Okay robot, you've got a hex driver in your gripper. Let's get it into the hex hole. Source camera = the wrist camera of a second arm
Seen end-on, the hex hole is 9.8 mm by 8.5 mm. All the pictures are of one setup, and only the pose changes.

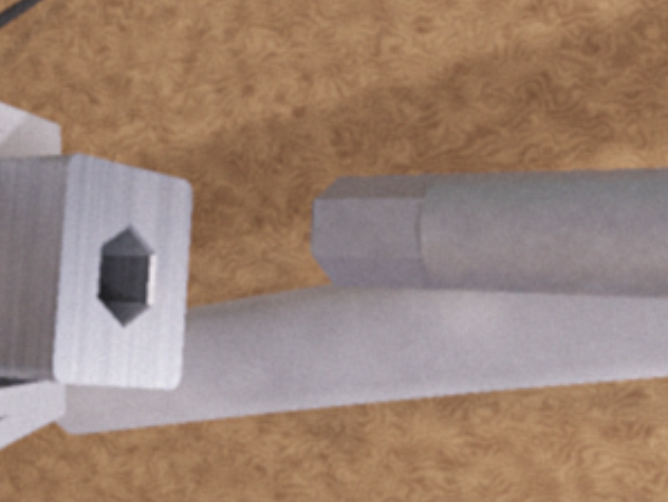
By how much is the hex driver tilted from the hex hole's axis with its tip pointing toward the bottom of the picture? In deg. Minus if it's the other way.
0

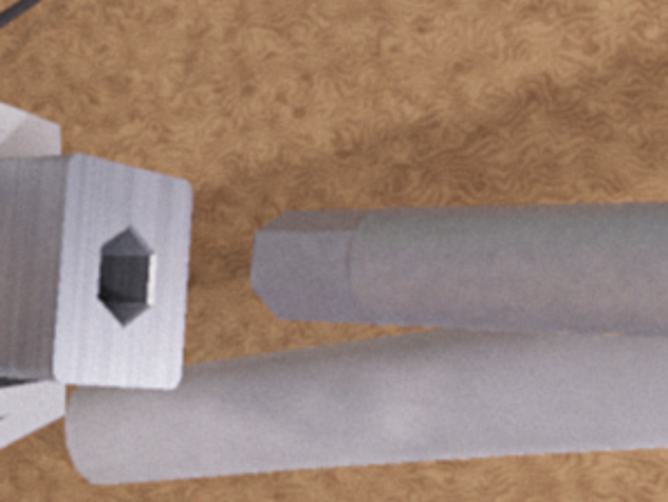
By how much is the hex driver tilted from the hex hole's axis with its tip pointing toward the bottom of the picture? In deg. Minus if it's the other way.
0

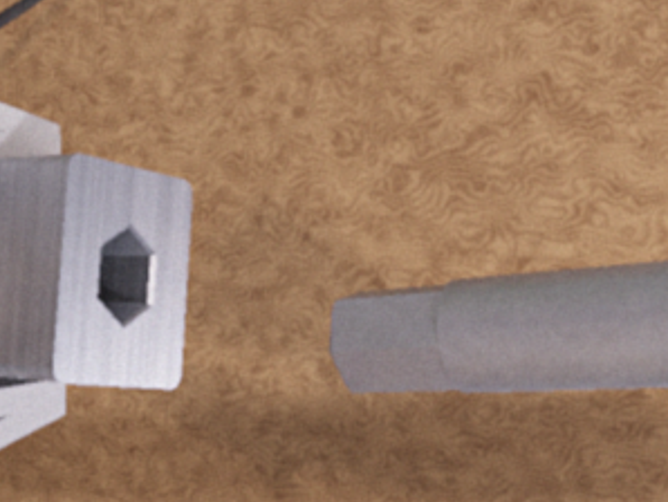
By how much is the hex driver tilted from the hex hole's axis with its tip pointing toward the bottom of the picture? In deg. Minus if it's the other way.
+7

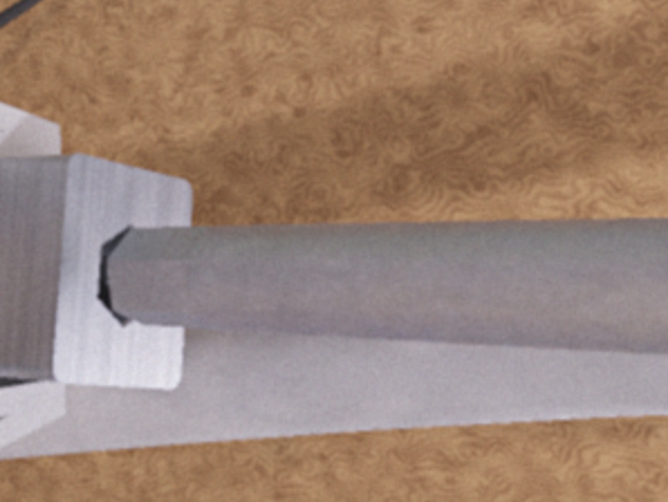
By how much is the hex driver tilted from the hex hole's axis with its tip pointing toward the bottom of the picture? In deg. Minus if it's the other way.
+1

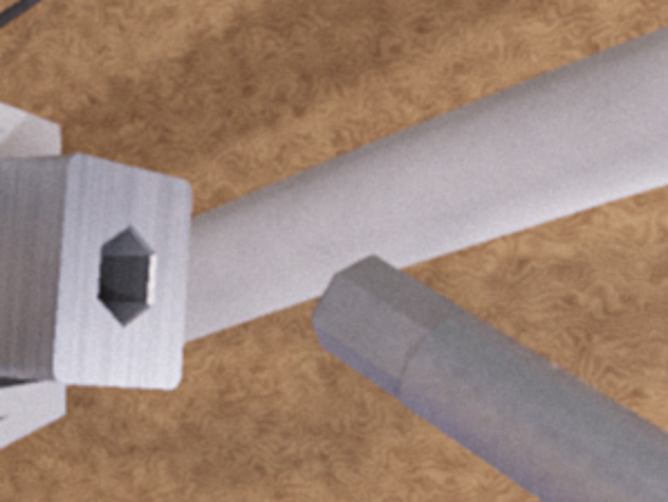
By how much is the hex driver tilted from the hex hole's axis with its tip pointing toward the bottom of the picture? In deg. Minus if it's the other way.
-29

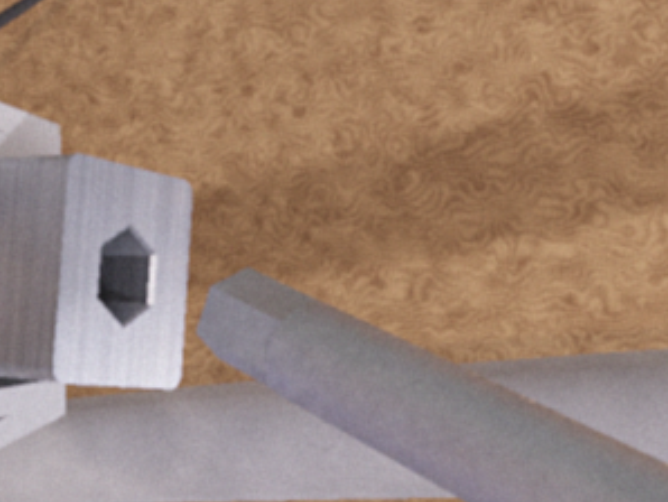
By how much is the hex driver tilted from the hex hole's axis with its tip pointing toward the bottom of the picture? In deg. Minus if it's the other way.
-18

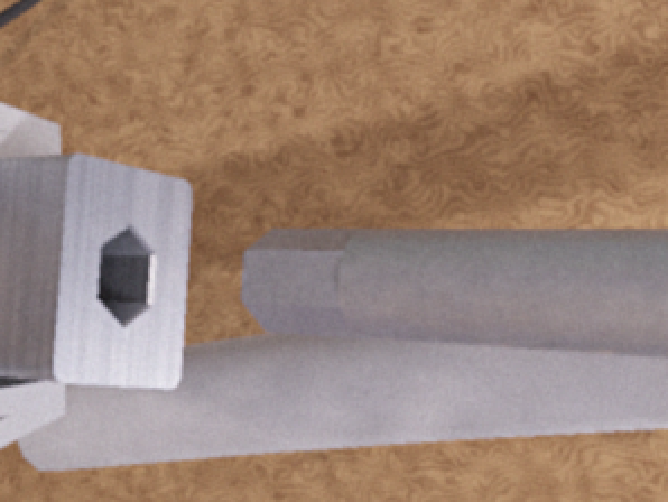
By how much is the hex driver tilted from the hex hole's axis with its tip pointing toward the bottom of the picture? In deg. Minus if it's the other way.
0
